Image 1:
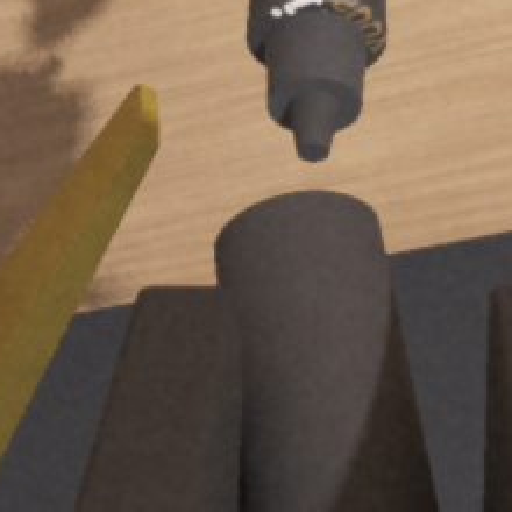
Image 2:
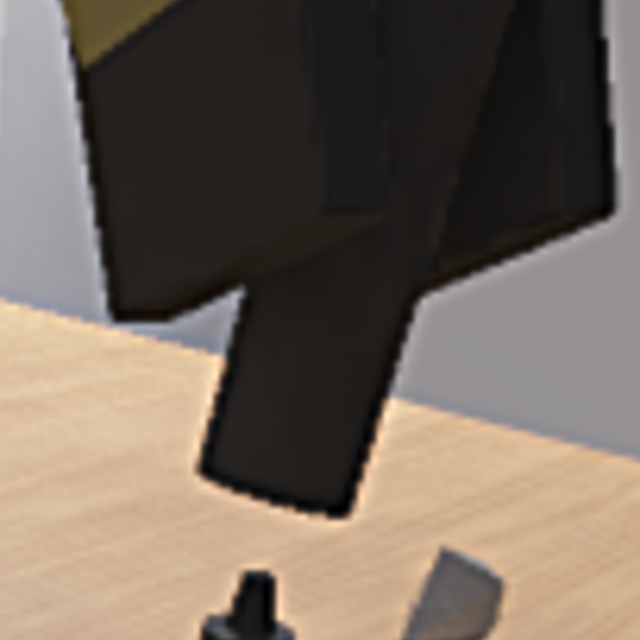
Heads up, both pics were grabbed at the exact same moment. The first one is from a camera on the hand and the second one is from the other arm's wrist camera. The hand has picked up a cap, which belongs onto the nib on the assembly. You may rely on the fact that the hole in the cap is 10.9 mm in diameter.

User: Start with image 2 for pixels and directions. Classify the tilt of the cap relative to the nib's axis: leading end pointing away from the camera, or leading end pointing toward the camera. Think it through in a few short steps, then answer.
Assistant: If it were straight, the cap would be seen about 76° from end-on
It's seen about 83° from end-on
Its back end leans 83 - 76 = 7° away from the camera, so its leading end points toward the camera
Answer: Toward
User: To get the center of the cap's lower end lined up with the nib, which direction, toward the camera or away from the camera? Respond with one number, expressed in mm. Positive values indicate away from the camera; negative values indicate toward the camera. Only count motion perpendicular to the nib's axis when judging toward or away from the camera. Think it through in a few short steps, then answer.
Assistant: Image 2: leading end at [272, 494], nib at [258, 574]
Image 1: leading end at [297, 236], nib at [313, 153]
Let g be the gap along the axis, d the offset away from image 2's camera, and s the offset to the right in image 2
s ≈ 0.1 mm
In image 2 it looks 6.4 mm out along the axis: 0.96 g + 0.28 d = 6.4
In image 1 it looks 6.8 mm out along the axis: 0.83 g - 0.43 d + 0.36 s = 6.8
Solving: g = 7.2 mm, d = -1.8 mm
Answer: 1.8
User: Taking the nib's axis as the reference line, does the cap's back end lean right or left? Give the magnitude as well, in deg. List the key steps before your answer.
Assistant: Leading end at [272, 494]
30 mm back along its center line: [391, 84]
If it were straight, that would be at [343, 73]
The difference has a component of 50.0 px right
At about 13.24 px/mm, that's 50.0 / 13.24 = 3.8 mm
Its back end leans asin(3.8 / 30) = 7° that way, so its leading end points left
Answer: Right, 7°
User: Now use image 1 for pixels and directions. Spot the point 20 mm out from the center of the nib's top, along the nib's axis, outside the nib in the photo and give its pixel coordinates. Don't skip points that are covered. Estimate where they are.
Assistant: [306, 378]
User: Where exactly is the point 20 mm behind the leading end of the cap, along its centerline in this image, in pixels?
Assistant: [334, 481]
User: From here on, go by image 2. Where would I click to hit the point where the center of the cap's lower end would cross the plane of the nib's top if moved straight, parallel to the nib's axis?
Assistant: [258, 580]
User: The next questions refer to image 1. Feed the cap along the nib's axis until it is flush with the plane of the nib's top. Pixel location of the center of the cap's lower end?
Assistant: [300, 162]
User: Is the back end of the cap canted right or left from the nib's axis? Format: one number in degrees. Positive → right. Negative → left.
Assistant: 10
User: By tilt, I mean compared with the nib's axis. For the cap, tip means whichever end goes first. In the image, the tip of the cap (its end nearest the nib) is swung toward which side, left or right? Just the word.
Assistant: left
